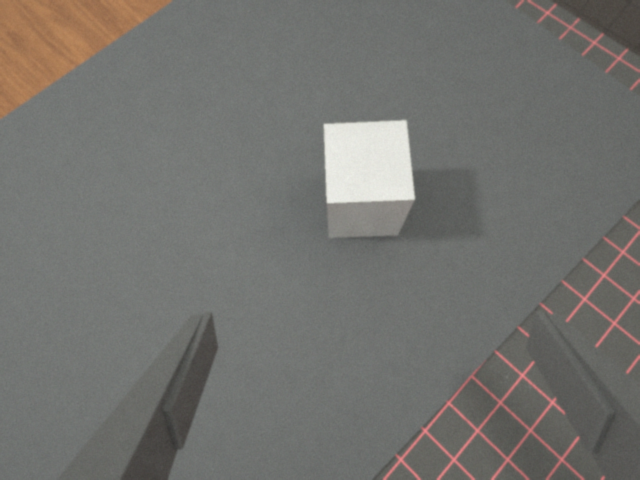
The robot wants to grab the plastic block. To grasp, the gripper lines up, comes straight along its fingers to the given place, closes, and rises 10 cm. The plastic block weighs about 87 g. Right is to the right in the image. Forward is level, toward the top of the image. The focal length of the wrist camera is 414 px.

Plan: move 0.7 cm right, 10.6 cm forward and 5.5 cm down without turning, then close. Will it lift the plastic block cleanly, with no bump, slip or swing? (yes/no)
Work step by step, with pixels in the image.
Open fingertips: [278, 116] and [460, 112]
Their height above the table: 6.4 cm
Way in: clear.
Between the pads: nothing. They close 0.7 cm to the side of it.
Answer: no
